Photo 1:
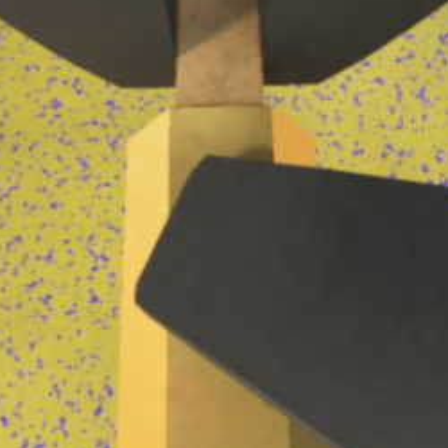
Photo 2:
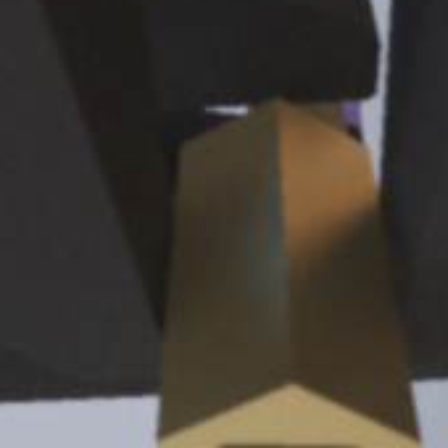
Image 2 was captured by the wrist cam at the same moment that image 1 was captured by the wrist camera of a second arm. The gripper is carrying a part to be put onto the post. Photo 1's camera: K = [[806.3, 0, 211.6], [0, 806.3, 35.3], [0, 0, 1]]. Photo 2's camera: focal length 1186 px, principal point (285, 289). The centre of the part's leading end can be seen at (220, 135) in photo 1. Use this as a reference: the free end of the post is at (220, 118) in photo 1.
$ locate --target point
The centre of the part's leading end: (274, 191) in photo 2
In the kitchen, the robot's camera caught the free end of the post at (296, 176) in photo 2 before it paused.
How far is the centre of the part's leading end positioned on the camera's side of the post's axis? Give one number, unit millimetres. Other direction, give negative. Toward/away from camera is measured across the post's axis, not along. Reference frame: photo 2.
0
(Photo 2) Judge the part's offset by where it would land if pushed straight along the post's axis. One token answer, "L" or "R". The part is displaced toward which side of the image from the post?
L
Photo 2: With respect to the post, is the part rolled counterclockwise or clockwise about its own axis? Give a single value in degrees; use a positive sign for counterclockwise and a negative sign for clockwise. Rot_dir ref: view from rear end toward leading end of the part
0
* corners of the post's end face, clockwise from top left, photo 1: (175, 102), (264, 101), (261, 133), (180, 134)
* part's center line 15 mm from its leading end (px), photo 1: (223, 278)
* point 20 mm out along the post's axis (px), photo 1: (224, 305)
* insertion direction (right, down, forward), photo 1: [-0.02, -0.88, 0.47]
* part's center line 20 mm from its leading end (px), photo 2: (279, 318)
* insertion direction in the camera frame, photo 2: [-0.03, -0.58, 0.81]
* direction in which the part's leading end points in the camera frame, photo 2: [-0.03, -0.58, 0.81]
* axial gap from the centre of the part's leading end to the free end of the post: 3 mm
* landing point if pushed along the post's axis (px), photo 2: (273, 176)
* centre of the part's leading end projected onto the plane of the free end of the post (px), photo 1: (220, 111)
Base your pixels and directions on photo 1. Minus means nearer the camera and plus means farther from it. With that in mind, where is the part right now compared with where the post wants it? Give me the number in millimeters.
-2 mm
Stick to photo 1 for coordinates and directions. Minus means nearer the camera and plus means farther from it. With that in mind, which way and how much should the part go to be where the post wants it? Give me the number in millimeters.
+2 mm
